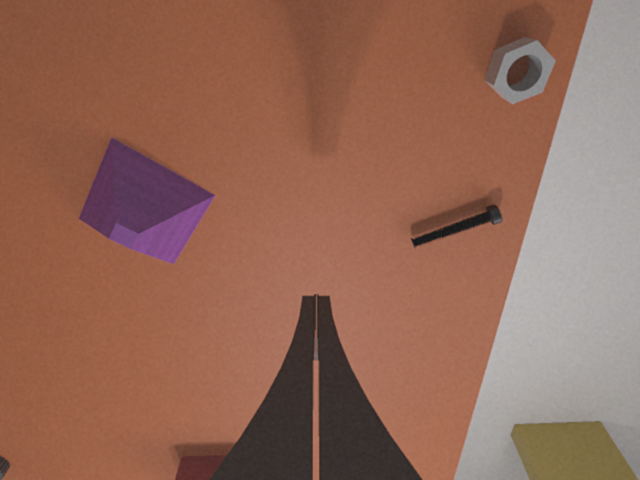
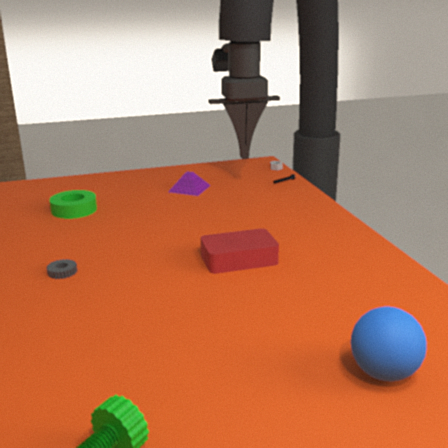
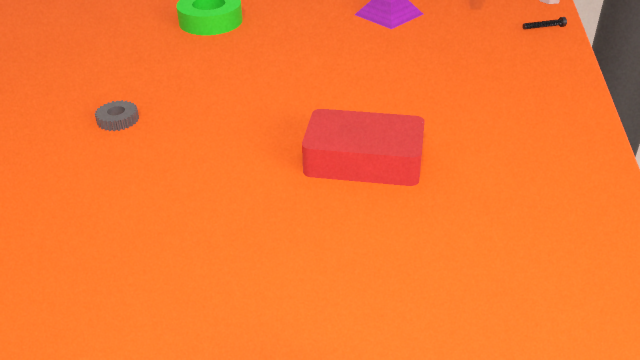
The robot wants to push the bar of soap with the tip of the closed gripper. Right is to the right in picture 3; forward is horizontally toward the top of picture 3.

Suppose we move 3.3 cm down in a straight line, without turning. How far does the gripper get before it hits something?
All the way
